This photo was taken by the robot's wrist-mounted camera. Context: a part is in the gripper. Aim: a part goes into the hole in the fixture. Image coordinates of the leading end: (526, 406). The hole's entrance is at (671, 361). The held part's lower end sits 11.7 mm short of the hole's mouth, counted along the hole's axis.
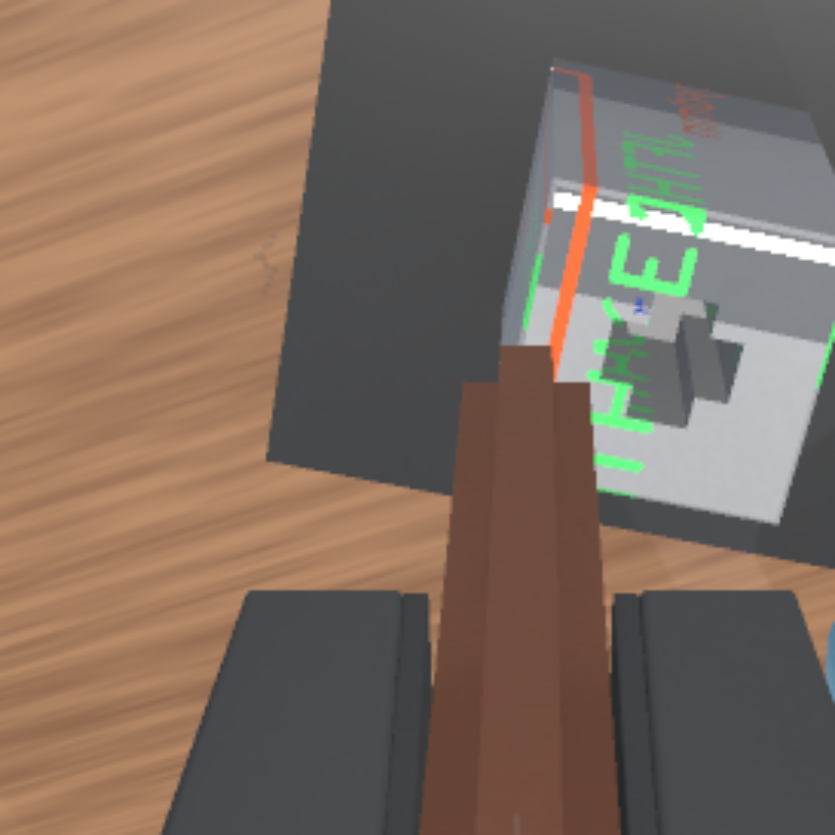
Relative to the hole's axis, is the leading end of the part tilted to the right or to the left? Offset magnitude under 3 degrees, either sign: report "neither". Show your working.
Leading end at (526, 406)
50 mm back along its center line: (521, 773)
If it were straight, that would be at (512, 807)
The difference has a component of 11.2 px to the right
At about 21.15 px/mm, that's 11.2 / 21.15 = 0.5 mm
Its rear end leans asin(0.5 / 50) = 1° that way, so its leading end points to the left
So: neither

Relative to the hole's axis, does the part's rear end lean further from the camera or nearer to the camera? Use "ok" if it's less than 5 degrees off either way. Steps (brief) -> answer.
Leading end at (526, 406)
50 mm back along its center line: (521, 773)
If it were straight, that would be at (512, 807)
The difference has a component of 33.0 px nearer to the camera
At about 17.81 px/mm, that's 33.0 / 17.81 = 1.9 mm
Its rear end leans asin(1.9 / 50) = 2° that way, so its leading end points further from the camera
So: ok

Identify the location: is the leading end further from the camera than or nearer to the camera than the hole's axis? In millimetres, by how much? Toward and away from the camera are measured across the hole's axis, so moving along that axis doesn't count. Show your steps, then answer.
Leading end at (526, 406), hole at (671, 361)
Gap along the axis ≈ 11.7 mm
Pushed straight in, it lands at (528, 346)
Its miss has a component of 24.5 px nearer to the camera
Scale that way ≈ 12.99 px/mm
Offset = 24.5 / 12.99 = 1.9 mm
So: Nearer, 1.9 mm

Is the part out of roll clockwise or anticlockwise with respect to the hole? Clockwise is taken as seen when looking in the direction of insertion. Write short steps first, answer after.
Across its leading end, its midline runs from (463, 406) to (589, 406)
Matched to the hole, that would run from (464, 394) to (587, 418)
So it's rolled about 11° anticlockwise
So: Anticlockwise

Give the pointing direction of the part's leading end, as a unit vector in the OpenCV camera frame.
[0.01, -0.51, 0.86]
